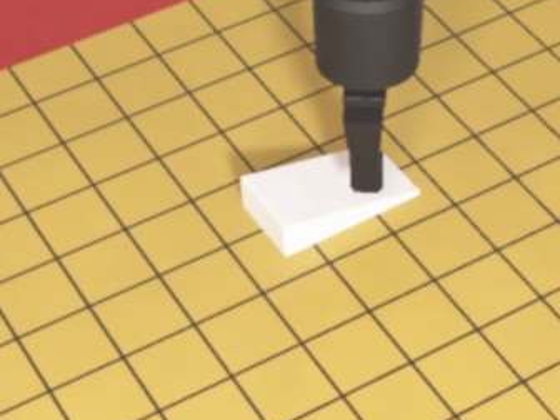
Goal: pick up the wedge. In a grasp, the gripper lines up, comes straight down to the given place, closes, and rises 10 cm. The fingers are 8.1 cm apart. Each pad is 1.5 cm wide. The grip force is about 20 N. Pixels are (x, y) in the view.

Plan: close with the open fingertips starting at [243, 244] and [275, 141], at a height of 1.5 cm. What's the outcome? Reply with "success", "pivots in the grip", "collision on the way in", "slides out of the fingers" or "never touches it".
slides out of the fingers
